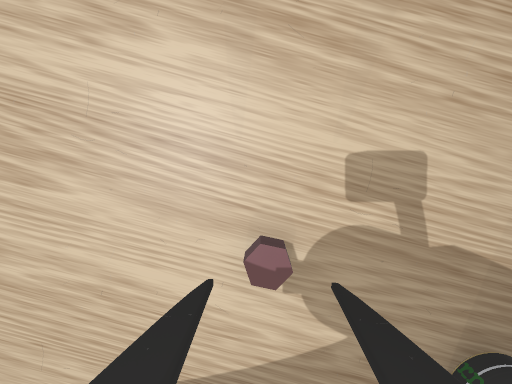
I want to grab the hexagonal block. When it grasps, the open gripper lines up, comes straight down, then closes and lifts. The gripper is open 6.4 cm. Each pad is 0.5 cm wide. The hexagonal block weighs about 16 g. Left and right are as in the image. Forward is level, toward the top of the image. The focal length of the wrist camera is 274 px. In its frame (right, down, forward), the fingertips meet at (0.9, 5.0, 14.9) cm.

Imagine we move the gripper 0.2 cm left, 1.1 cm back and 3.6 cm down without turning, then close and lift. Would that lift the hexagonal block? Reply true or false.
false
